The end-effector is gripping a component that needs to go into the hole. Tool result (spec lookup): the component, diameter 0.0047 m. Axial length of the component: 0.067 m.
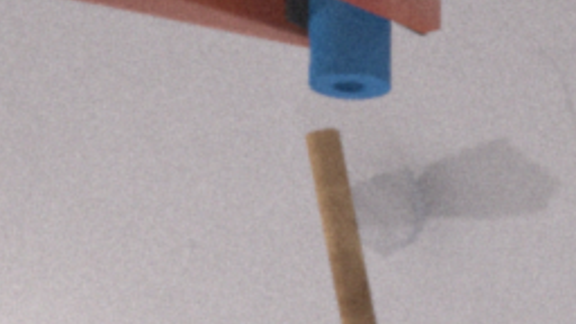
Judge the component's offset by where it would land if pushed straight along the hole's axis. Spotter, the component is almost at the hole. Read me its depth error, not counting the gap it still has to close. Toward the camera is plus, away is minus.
+9.0 mm
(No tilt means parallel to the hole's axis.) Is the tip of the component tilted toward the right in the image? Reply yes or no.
no
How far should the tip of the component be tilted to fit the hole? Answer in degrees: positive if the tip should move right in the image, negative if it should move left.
+11°
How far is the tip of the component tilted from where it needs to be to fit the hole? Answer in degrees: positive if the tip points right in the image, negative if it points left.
-11°
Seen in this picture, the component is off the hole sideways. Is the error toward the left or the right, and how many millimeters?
Toward the left, 3.8 mm
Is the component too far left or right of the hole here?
left
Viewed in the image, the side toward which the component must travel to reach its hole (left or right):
Right
